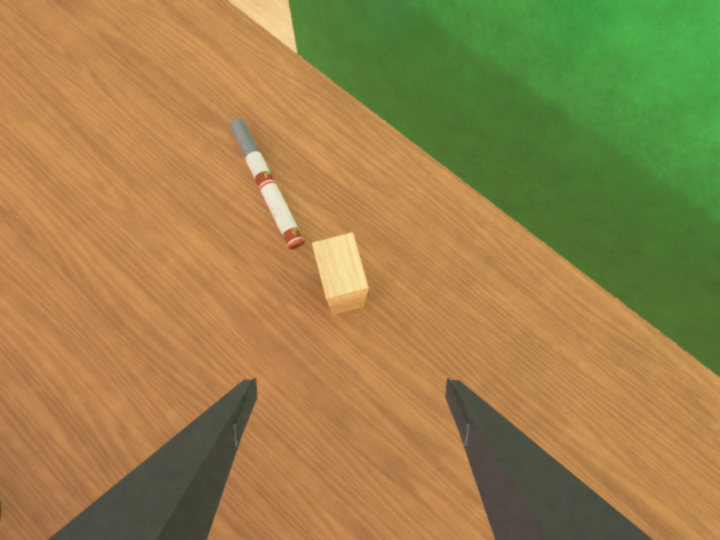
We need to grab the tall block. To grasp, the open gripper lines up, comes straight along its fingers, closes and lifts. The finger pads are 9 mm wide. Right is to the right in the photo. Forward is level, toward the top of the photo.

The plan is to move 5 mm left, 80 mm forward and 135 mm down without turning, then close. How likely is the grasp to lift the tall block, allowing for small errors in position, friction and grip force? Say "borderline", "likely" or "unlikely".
likely

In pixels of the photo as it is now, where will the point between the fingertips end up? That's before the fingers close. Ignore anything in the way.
(345, 273)

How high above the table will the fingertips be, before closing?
34 mm

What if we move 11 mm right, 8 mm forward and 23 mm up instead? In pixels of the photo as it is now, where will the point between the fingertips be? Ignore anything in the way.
(383, 369)

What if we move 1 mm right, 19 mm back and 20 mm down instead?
(354, 428)

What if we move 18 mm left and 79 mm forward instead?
(313, 207)

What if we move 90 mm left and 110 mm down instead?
(222, 376)

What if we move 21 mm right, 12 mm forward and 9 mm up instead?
(405, 357)

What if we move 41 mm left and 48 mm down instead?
(273, 381)

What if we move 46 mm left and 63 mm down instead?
(271, 379)

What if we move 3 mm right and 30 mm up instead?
(362, 394)
